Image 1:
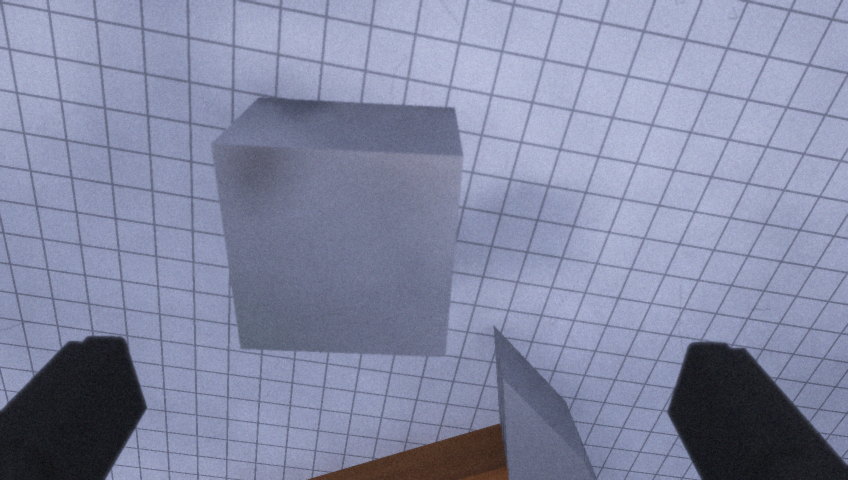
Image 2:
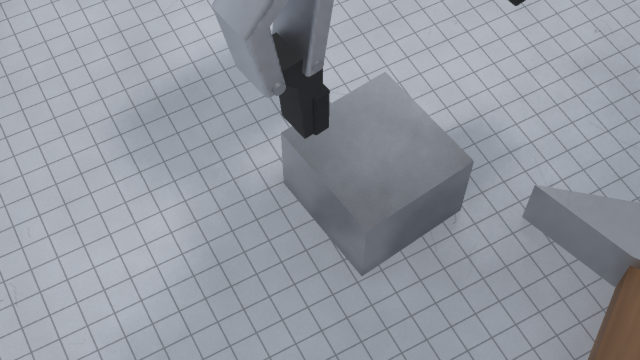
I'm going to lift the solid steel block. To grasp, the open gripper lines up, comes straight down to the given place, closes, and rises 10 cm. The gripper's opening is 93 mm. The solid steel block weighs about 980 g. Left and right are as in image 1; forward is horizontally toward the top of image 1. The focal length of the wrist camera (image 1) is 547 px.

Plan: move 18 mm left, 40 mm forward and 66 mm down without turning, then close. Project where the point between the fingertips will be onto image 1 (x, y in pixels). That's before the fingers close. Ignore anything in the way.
[338, 60]

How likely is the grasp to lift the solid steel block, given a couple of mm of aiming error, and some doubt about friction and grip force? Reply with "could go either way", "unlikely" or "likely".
unlikely

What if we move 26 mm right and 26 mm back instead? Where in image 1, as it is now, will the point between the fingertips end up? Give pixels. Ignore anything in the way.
[544, 476]

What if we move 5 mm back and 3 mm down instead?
[406, 382]
